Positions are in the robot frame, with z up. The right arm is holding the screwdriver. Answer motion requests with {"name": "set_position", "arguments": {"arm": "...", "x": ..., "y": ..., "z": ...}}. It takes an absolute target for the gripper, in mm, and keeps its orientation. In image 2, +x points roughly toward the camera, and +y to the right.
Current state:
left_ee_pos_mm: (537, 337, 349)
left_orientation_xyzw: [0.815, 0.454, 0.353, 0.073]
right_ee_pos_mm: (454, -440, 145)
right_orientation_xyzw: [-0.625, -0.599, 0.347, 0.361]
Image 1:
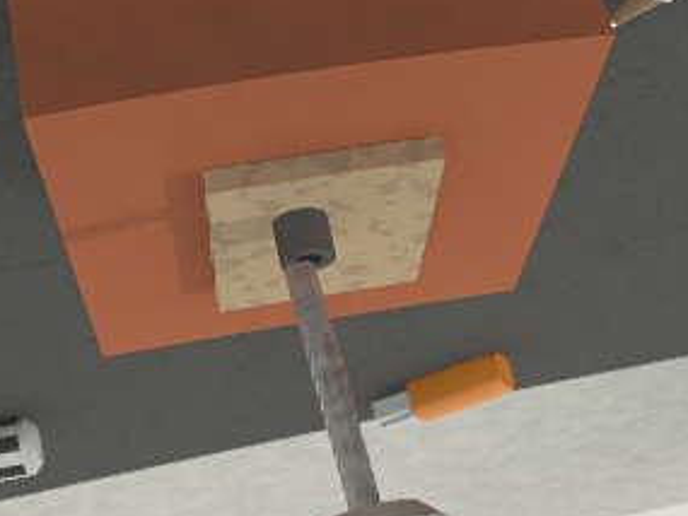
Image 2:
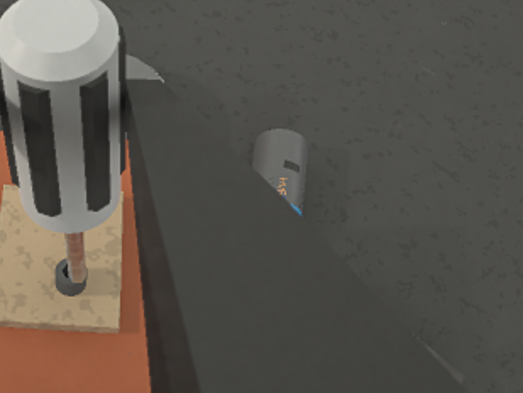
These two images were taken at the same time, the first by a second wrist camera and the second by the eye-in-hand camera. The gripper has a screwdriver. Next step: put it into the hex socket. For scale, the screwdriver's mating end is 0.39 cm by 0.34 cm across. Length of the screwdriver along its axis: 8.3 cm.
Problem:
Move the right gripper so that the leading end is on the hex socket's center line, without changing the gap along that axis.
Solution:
{"name": "set_position", "arguments": {"arm": "right", "x": 452, "y": -441, "z": 145}}

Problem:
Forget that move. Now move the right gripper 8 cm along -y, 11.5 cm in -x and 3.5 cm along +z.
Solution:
{"name": "set_position", "arguments": {"arm": "right", "x": 339, "y": -520, "z": 180}}
